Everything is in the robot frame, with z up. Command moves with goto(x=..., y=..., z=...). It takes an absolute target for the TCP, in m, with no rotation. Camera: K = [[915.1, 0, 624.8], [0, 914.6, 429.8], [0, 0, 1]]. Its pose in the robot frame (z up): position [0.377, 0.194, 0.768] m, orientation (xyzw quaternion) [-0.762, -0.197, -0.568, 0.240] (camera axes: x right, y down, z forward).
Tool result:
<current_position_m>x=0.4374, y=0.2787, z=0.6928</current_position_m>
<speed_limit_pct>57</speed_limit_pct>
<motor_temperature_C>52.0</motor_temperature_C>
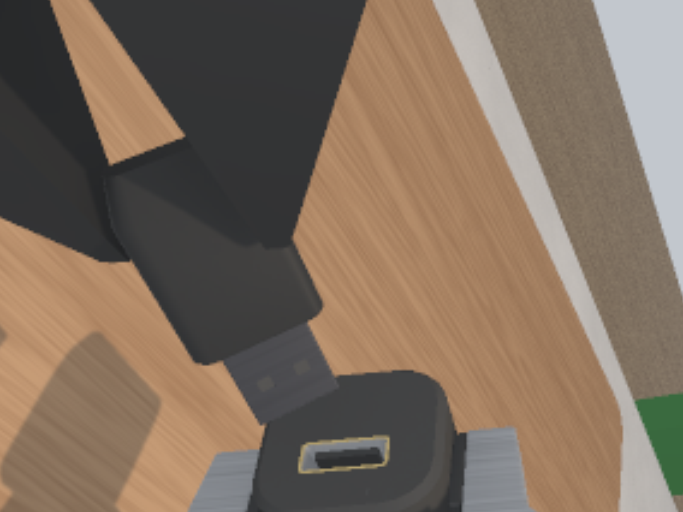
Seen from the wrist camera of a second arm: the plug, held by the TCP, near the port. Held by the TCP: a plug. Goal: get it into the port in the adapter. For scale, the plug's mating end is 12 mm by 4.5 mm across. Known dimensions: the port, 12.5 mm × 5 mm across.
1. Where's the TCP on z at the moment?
0.6928 m
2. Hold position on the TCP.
goto(x=0.4374, y=0.2787, z=0.6928)
